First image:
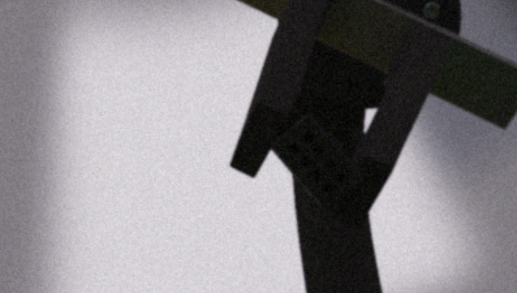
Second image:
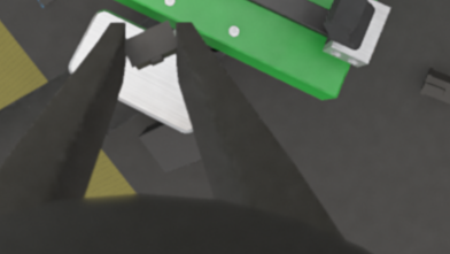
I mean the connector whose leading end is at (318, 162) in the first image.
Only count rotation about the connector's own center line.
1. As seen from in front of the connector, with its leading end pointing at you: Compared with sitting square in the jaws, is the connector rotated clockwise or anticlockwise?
clockwise
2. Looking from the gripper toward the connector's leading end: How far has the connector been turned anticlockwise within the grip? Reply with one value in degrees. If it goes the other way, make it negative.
+23.7
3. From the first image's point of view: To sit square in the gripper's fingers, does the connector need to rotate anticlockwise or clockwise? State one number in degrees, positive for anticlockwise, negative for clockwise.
+23.7
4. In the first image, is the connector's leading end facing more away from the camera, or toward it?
toward
